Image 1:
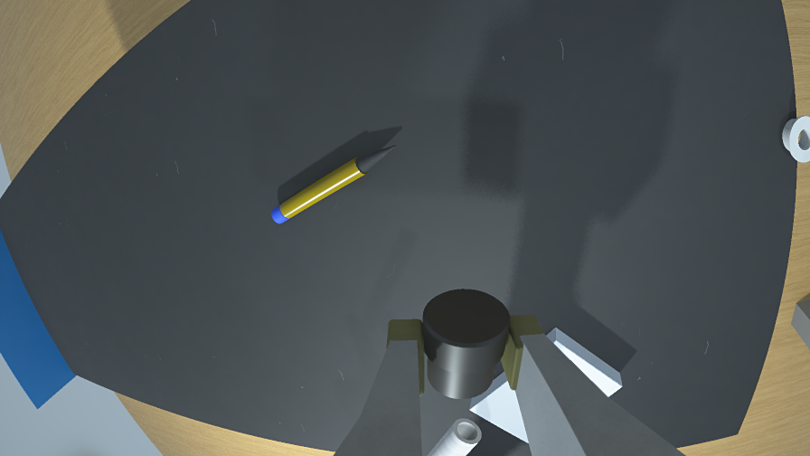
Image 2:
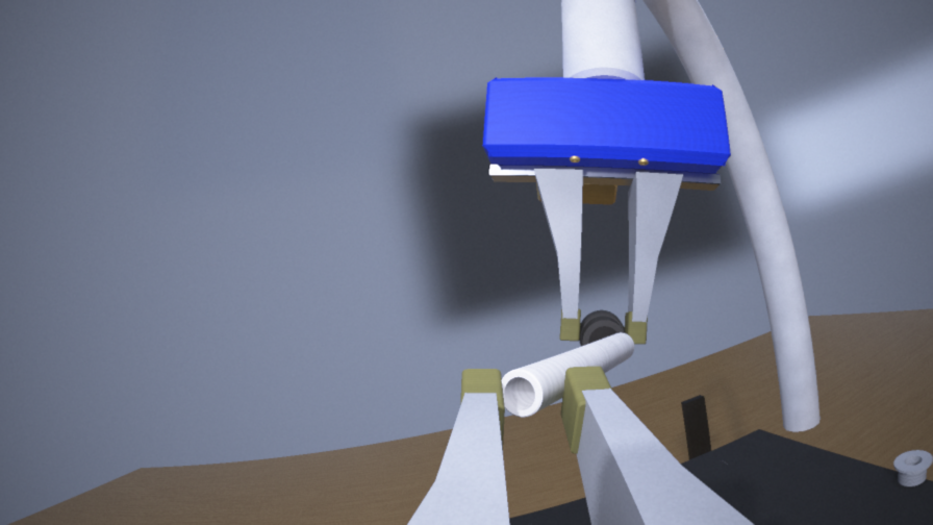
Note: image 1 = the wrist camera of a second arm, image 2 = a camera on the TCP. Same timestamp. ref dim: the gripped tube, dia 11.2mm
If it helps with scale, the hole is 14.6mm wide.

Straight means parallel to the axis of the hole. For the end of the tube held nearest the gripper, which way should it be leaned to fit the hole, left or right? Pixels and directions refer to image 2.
right
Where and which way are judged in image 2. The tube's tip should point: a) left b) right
a
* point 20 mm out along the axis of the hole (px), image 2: x=607, y=351
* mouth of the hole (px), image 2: x=604, y=341
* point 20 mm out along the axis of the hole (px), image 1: x=455, y=409
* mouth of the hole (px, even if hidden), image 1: x=460, y=372
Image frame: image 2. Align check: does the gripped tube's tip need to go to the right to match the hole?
no
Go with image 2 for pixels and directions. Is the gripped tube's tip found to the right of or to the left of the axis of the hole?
right
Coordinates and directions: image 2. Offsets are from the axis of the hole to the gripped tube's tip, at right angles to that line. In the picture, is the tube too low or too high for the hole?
It's too high in the picture.
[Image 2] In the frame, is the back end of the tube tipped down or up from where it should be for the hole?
up
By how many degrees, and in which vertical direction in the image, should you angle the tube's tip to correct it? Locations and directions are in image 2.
3.9° up
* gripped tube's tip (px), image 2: x=621, y=346
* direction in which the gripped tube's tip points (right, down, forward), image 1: [0.36, -0.84, -0.40]
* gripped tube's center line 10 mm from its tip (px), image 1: x=454, y=445
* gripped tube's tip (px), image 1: x=467, y=431
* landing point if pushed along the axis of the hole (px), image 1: x=476, y=381
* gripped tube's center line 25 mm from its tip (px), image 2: x=602, y=356
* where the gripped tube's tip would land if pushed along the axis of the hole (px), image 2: x=614, y=333
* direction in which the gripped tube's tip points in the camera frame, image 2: [0.57, 0.04, 0.82]
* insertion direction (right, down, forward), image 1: [-0.02, -0.88, -0.48]
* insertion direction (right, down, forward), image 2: [0.23, -0.03, 0.97]
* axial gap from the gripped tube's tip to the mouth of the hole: 28.6 mm
